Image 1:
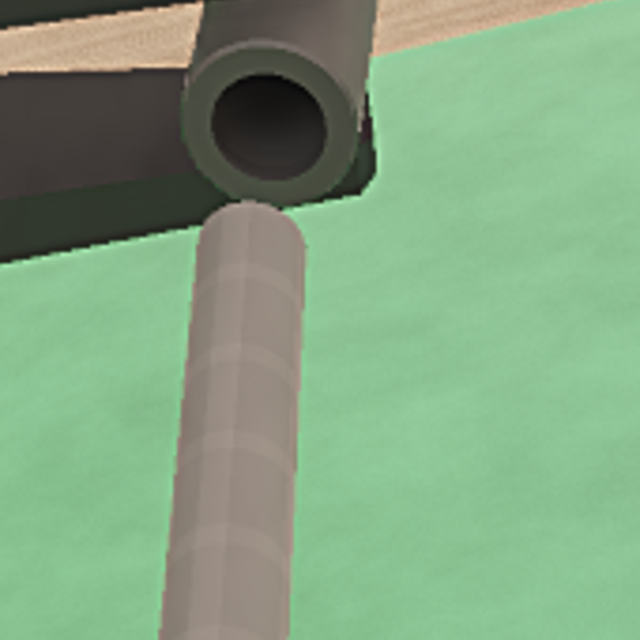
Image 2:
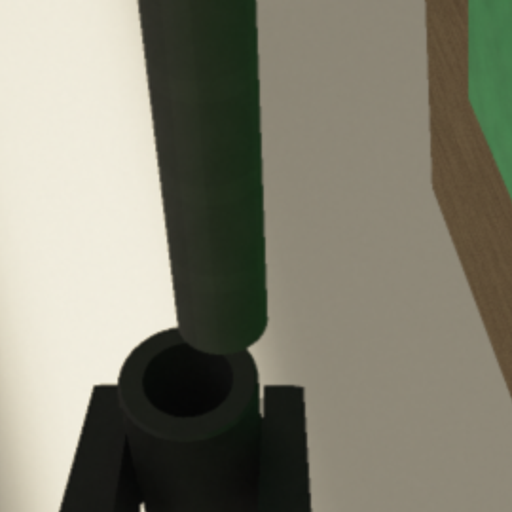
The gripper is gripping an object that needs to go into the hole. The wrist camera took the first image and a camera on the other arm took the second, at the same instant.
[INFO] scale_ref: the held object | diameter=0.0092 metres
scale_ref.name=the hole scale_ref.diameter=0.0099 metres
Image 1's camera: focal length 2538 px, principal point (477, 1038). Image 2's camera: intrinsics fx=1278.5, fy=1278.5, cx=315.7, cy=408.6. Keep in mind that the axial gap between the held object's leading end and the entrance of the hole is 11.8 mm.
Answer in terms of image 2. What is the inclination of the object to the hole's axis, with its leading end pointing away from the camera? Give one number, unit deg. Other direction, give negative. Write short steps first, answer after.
If it were straight, the object would be seen about 38° from end-on
It's seen about 41° from end-on
Its back end leans 41 - 38 = 3° away from the camera, so its leading end points towards the camera
Answer: -3

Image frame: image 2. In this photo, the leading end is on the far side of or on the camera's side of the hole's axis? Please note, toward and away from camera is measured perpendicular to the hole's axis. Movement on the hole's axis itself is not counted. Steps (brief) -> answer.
Image 2: leading end at (222, 319), hole at (187, 379)
Image 1: leading end at (251, 251), hole at (269, 128)
Let g be the gap along the axis, d the offset away from image 2's camera, and s the offset to the right in image 2
s ≈ 4.3 mm
In image 2 it looks 5.5 mm out along the axis: 0.58 g + 0.82 d - 0.02 s = 5.5
In image 1 it looks 9.8 mm out along the axis: 0.5 g - 0.35 d + 0.79 s = 9.8
Solving: g = 11.8 mm, d = -1.5 mm
Answer: camera's side
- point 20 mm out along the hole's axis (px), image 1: (244, 258)
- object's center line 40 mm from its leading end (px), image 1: (229, 553)
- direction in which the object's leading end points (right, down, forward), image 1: [-0.02, -0.76, 0.65]
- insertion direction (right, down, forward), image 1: [0.04, -0.75, 0.66]
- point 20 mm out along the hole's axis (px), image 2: (170, 260)
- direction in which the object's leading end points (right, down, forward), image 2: [-0.01, 0.60, 0.80]
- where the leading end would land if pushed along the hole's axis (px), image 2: (229, 385)
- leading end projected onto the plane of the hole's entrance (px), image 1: (265, 176)
